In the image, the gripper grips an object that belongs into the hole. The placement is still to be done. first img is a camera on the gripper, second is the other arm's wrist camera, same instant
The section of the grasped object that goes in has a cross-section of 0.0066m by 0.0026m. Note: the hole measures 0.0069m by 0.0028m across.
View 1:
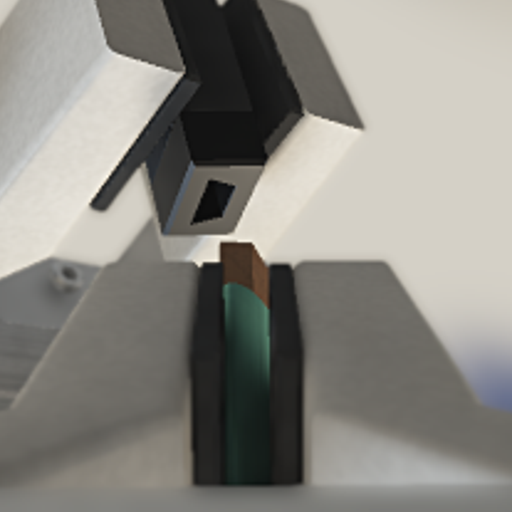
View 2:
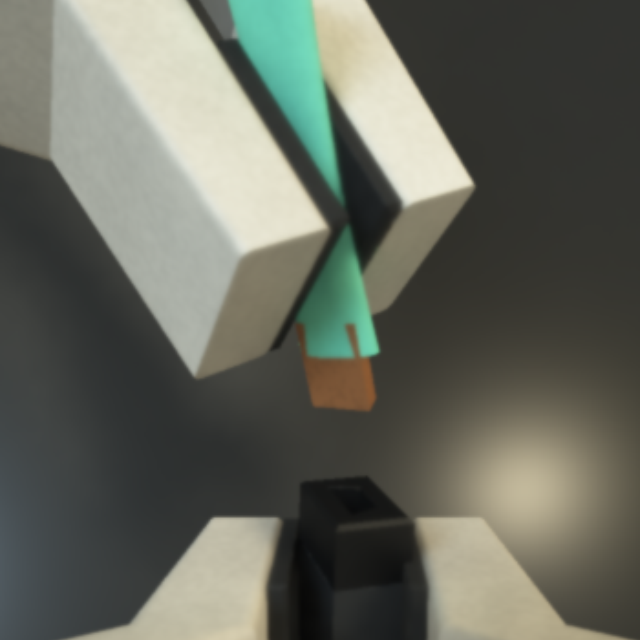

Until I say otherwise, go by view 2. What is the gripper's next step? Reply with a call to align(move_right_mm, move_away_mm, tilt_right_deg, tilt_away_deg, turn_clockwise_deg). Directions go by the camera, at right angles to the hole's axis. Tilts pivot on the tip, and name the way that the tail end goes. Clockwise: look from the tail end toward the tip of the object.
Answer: align(0.8, -3.0, 12, 6, 36)
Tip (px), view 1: (246, 258)
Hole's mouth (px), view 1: (214, 202)
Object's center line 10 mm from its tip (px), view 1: (247, 363)
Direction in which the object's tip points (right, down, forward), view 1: [-0.01, -0.77, 0.64]
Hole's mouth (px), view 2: (354, 498)
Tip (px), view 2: (348, 403)
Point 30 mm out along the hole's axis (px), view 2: (368, 153)
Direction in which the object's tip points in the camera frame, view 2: [0.18, 0.90, 0.39]
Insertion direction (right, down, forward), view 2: [-0.03, 0.95, 0.31]
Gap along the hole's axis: 8 mm
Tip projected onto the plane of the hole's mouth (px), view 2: (345, 486)
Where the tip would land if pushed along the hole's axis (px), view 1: (225, 181)
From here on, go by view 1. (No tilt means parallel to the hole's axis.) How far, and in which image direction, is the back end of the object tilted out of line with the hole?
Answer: 13° to the left
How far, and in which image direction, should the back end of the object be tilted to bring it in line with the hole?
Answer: 13° to the right
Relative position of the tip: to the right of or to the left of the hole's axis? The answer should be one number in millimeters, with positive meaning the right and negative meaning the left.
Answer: 1
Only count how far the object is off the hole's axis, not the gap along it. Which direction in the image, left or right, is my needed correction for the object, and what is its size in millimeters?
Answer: Left, 1 mm
